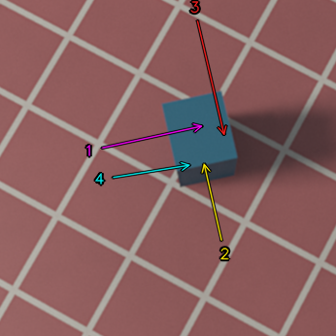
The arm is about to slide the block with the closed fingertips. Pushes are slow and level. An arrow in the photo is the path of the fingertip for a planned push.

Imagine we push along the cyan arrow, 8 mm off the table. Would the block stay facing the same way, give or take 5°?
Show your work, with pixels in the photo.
The push goes from (113, 177) to (189, 165).
In the photo, it goes mostly right.
The center of mass is at (199, 141). Projected to the push's height, it's at (200, 146).
The push's line passes below the center of mass.
Pushing right, below the center of mass, turns it counterclockwise.
Answer: No.
